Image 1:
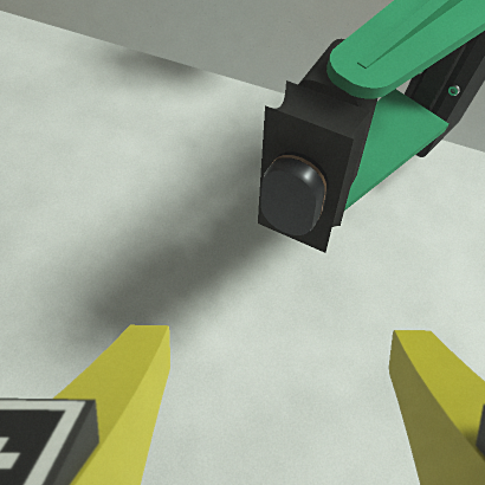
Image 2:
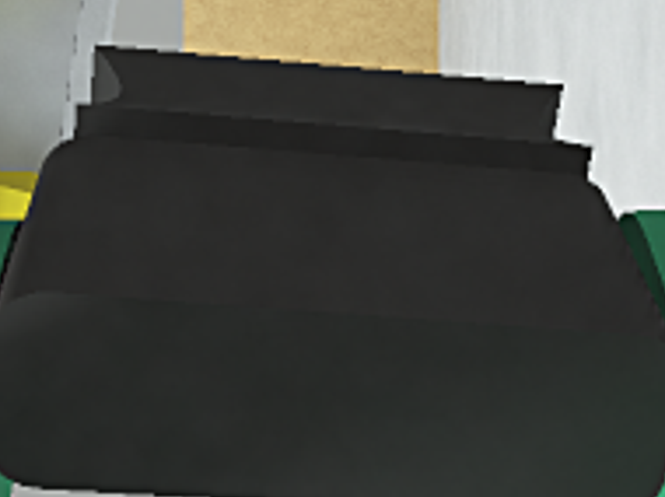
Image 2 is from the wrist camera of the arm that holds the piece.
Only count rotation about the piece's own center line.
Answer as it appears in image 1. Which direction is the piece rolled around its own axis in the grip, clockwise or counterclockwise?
counterclockwise
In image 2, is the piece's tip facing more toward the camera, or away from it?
away
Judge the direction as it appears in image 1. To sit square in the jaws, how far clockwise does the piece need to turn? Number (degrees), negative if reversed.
+6.3
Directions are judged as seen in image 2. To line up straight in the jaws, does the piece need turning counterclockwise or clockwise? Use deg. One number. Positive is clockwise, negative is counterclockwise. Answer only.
-6.3
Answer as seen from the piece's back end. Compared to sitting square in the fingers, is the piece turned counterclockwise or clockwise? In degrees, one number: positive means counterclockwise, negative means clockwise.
-6.3
